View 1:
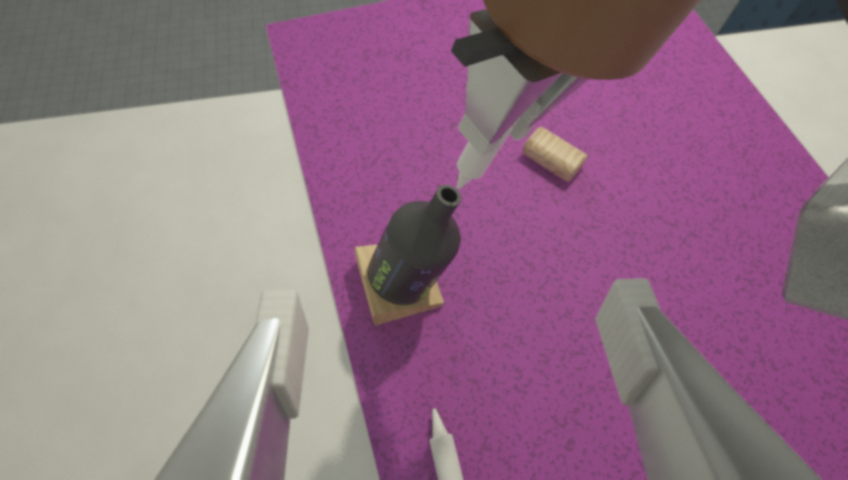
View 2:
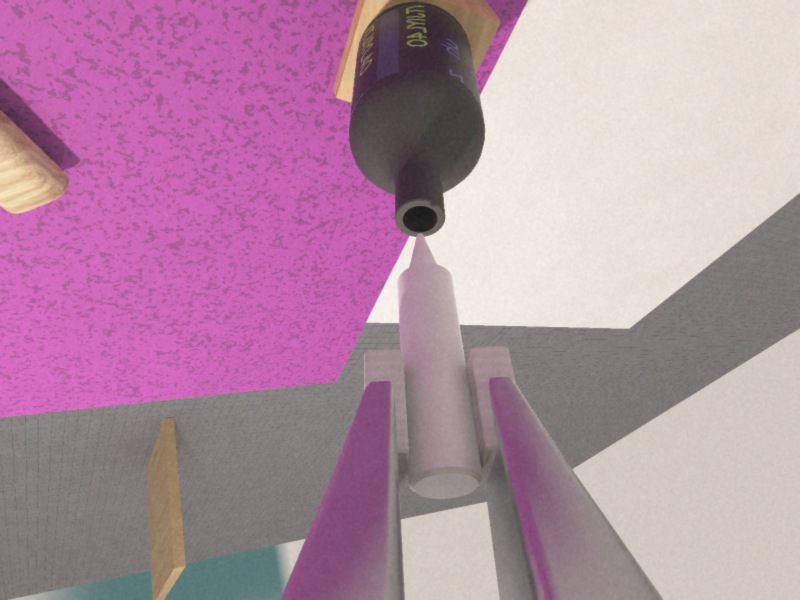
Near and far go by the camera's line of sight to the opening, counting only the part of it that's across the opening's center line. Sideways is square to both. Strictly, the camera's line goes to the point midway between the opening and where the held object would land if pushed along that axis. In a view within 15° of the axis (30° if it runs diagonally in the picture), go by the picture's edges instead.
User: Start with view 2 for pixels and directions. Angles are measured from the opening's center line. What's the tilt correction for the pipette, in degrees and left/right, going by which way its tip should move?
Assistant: 3° right

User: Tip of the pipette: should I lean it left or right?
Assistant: Right.

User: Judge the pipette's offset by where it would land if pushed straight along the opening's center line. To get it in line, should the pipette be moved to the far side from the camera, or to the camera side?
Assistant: To the far side from the camera, 2 mm.

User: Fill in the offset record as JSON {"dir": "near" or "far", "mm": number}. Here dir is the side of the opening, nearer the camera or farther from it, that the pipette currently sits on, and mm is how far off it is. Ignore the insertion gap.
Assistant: {"dir": "near", "mm": 2}
